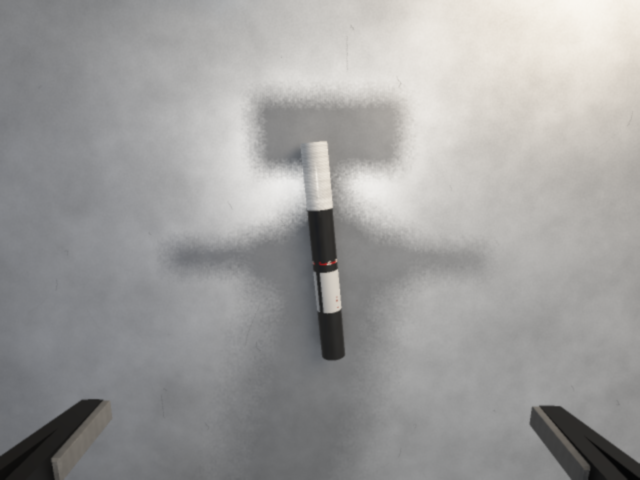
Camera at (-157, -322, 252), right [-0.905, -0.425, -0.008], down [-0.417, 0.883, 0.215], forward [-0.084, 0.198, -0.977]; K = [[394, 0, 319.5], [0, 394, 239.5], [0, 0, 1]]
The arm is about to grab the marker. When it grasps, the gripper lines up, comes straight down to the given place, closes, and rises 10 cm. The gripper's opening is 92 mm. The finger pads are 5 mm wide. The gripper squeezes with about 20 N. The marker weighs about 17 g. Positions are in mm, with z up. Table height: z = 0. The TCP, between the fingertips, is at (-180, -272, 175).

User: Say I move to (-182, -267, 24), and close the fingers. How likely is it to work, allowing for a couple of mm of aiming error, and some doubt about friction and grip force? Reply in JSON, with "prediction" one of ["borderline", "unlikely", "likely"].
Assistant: {"prediction": "unlikely"}

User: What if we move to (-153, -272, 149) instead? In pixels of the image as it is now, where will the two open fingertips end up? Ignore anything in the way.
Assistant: (73, 312) and (399, 316)

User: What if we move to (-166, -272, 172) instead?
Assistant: (65, 375) and (469, 381)

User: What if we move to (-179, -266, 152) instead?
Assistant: (148, 370) and (474, 374)

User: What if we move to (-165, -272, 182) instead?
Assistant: (25, 402) and (484, 408)

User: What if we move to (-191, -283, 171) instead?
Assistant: (186, 375) and (588, 380)

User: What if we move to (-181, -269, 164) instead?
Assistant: (138, 390) and (507, 395)

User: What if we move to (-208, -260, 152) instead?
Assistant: (231, 425) and (550, 430)
